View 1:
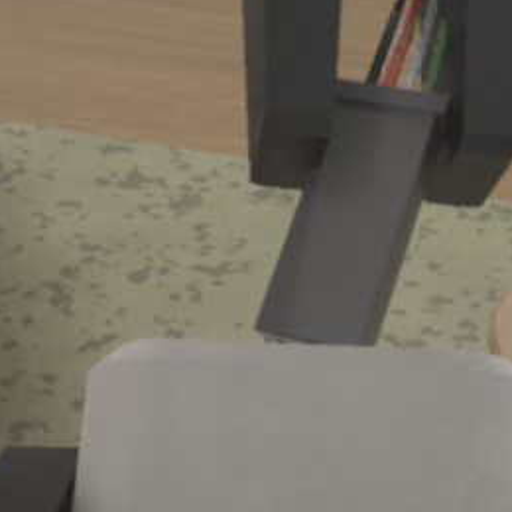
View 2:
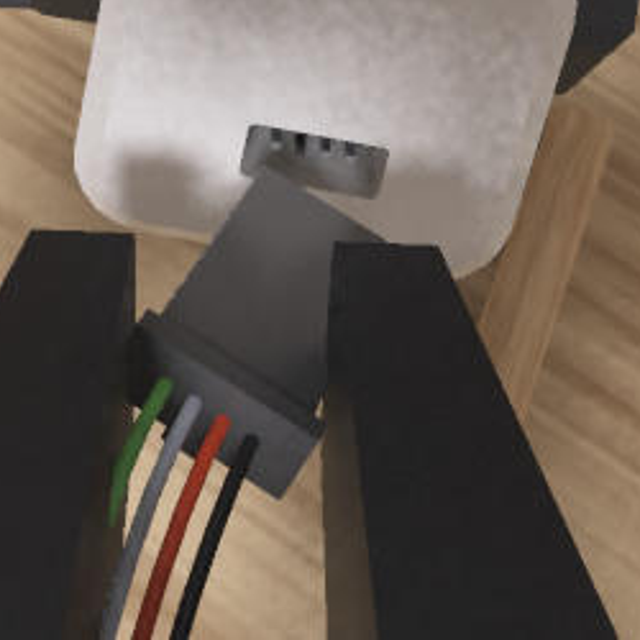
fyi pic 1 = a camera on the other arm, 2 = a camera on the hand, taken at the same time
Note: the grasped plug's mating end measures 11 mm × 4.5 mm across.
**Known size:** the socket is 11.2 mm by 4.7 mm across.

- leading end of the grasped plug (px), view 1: (310, 349)
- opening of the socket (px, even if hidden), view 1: (309, 404)
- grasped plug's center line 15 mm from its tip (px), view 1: (358, 207)
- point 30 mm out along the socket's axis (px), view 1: (323, 114)
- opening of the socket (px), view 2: (313, 162)
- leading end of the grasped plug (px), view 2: (313, 224)
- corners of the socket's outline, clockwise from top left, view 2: (249, 122), (390, 149), (376, 200), (237, 174)
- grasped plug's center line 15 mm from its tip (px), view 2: (262, 315)
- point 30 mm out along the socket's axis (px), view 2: (328, 406)
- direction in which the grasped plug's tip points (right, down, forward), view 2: [0.30, -0.24, 0.92]
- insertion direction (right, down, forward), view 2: [0.04, -0.36, 0.93]
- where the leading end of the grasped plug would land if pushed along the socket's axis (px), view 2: (311, 184)
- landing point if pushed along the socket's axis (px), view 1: (307, 410)
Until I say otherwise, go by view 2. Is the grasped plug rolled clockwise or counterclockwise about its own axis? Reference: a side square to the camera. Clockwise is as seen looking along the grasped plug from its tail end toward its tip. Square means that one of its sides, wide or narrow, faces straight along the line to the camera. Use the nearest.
clockwise
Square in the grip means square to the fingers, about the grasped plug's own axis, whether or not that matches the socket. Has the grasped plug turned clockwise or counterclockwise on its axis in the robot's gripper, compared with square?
clockwise
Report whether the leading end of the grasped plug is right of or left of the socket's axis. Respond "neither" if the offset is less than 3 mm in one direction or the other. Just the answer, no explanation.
neither
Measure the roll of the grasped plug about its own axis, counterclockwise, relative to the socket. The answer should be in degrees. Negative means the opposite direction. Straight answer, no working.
-15
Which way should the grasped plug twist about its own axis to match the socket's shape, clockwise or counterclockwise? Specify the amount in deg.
15° counterclockwise
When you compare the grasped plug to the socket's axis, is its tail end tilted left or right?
left
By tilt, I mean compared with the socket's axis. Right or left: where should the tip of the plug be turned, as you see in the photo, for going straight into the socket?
left
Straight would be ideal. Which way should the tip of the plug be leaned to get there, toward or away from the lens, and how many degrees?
Toward the lens, 8°
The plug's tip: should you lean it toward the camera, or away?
toward
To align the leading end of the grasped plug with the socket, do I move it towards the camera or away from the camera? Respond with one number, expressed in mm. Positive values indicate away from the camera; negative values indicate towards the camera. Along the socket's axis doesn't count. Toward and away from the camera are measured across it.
-2.0
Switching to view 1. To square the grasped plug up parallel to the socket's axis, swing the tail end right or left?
left
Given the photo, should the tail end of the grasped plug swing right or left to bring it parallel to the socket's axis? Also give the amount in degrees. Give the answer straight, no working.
16° left
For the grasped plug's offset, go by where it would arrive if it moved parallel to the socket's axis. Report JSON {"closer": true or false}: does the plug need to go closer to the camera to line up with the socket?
{"closer": true}
